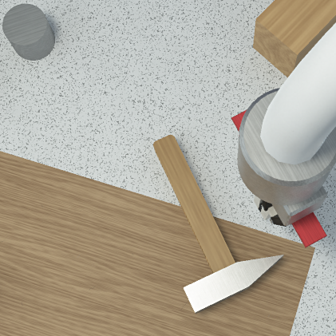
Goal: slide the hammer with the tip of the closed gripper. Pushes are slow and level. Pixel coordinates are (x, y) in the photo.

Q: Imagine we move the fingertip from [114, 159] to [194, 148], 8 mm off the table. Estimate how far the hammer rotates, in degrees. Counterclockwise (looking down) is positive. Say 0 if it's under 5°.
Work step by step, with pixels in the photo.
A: In the photo, it goes mostly right.
The center of mass is at [224, 275].
The push's line passes above the center of mass.
Pushing right, above the center of mass, turns it clockwise.
Answer: -21
